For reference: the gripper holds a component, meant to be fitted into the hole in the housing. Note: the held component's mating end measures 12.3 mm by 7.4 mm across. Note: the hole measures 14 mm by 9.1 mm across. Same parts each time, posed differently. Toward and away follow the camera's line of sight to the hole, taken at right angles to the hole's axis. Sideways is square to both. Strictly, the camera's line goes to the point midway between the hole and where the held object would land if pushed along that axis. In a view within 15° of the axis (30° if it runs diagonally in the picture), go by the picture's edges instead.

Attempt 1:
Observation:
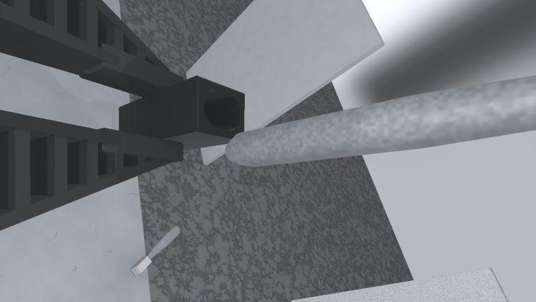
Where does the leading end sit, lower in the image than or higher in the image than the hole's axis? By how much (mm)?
lower, 10 mm

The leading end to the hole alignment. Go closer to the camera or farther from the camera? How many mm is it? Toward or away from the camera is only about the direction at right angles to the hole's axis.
farther, 3 mm

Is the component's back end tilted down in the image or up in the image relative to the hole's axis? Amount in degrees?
up, 2°

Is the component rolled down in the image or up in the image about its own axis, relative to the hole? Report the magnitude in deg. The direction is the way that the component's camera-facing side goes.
0°

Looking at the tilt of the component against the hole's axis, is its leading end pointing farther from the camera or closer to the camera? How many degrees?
closer, 1°
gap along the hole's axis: 4 mm

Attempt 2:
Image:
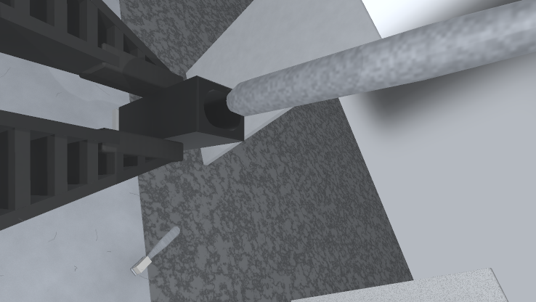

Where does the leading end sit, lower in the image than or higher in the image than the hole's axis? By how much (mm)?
higher, 1 mm

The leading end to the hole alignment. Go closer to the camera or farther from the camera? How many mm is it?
farther, 1 mm

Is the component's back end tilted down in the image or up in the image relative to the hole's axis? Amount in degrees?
down, 1°

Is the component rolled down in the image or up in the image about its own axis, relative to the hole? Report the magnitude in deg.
down, 25°

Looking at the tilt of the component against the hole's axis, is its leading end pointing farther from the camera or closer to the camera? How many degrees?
0°
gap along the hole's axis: 5 mm

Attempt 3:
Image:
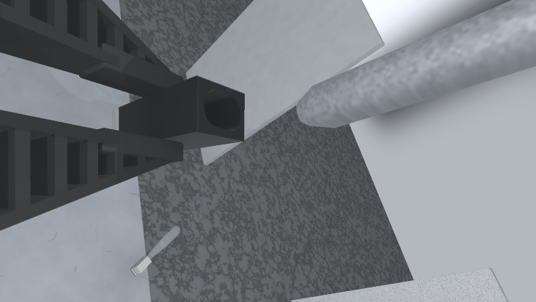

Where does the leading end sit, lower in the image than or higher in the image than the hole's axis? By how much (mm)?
lower, 5 mm

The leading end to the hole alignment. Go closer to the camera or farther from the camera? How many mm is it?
0 mm

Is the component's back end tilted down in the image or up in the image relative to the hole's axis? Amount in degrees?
up, 9°

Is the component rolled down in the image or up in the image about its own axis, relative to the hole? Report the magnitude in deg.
up, 2°

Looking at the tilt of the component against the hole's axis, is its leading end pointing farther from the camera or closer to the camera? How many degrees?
closer, 3°
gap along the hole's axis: 21 mm

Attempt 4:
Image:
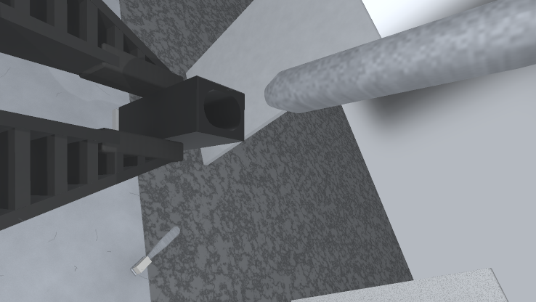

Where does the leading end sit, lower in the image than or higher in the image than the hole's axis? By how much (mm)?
0 mm

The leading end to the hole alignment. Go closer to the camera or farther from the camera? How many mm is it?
0 mm

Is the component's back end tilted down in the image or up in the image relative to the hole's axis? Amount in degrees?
0°

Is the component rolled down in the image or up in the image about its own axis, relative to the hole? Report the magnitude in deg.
0°

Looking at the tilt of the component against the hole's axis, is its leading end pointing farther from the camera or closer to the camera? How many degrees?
0°
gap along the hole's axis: 14 mm
